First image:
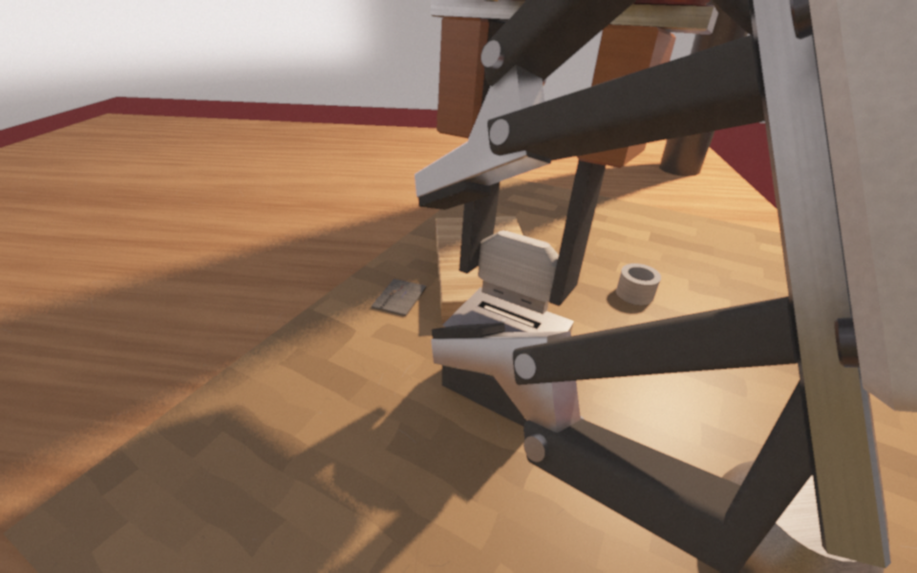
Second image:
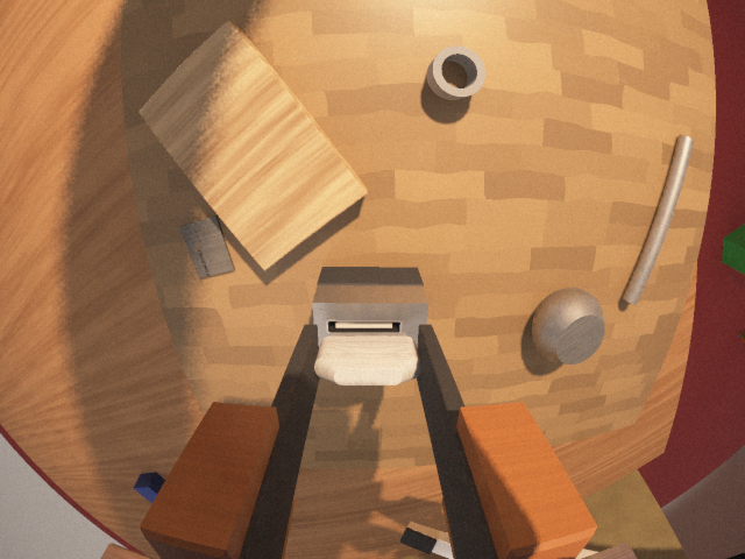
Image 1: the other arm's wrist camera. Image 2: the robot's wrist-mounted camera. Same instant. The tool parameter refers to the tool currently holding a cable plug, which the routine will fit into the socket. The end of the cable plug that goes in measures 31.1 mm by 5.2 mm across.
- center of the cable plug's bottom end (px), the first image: [513, 301]
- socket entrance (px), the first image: [508, 314]
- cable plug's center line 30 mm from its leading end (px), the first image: [523, 240]
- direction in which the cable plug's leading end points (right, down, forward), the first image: [-0.07, 0.87, 0.49]
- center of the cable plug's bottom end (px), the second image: [368, 338]
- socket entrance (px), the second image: [364, 327]
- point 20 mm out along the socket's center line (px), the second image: [363, 354]
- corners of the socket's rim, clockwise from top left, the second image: [327, 321], [400, 321], [399, 332], [328, 332]
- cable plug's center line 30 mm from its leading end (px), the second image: [368, 376]
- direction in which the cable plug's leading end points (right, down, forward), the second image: [-0.01, -0.28, 0.96]
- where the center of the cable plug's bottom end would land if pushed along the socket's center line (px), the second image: [368, 327]
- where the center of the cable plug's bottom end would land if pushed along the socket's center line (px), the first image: [511, 315]
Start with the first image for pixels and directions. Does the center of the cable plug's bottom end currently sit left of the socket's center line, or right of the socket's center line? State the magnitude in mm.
right, 1.6 mm
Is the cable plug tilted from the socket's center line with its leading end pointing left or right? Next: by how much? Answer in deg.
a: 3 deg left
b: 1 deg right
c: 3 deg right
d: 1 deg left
a
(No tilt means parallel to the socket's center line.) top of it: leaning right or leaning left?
right
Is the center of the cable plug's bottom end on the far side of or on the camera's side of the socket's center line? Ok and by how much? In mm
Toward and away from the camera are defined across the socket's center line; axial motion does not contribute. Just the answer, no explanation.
camera's side, 0.7 mm
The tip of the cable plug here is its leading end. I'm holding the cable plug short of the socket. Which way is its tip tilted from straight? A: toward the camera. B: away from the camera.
A
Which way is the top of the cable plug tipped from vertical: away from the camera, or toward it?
away
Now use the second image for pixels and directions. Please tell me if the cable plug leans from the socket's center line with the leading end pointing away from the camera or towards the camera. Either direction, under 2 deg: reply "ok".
away
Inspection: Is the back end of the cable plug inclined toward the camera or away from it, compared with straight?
The back end is inclined 7° toward the camera.
